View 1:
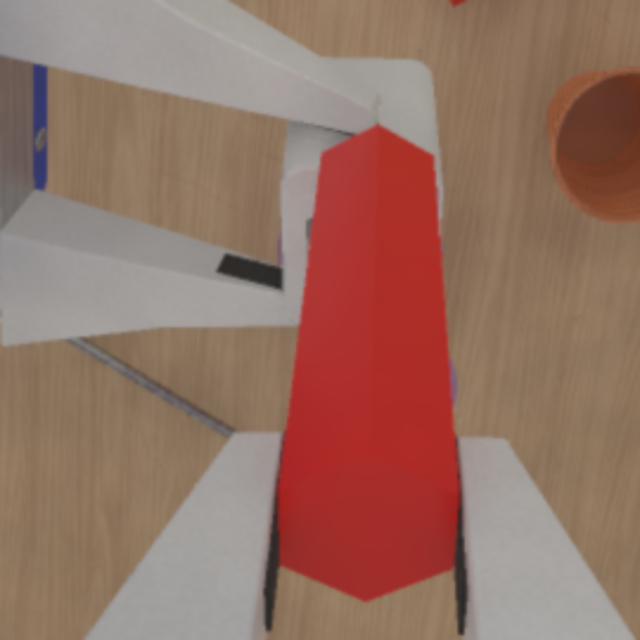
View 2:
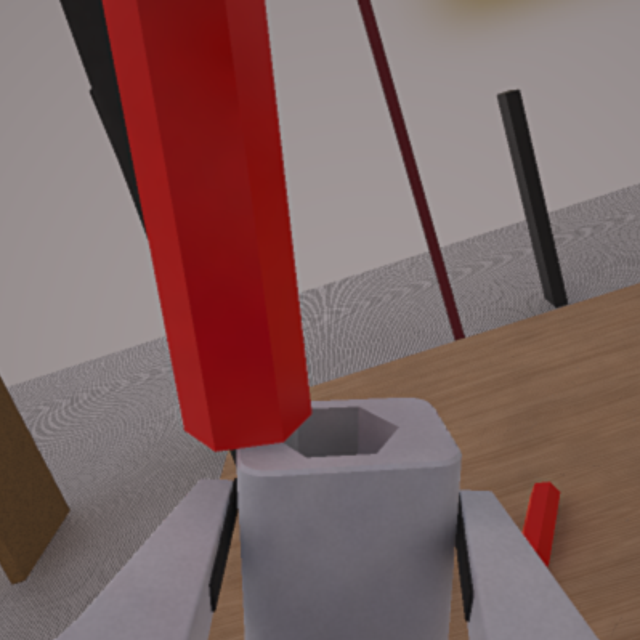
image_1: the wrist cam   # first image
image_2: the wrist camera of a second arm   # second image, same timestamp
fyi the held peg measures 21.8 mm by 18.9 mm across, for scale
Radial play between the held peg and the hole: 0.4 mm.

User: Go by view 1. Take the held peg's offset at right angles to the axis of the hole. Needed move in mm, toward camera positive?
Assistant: -14.4 mm

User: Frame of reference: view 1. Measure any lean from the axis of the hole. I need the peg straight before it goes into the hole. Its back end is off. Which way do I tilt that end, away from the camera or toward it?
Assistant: Away from the camera.

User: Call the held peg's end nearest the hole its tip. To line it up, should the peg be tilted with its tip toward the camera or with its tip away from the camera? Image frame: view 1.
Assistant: Tilt it 6° with its tip toward the camera.

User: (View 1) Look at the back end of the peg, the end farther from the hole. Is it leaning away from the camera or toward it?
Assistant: Toward it

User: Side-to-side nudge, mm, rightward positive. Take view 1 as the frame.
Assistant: -2.6 mm

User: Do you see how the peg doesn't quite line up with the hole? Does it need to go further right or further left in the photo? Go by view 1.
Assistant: It needs to go further left.

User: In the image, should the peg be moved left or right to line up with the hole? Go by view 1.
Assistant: Left
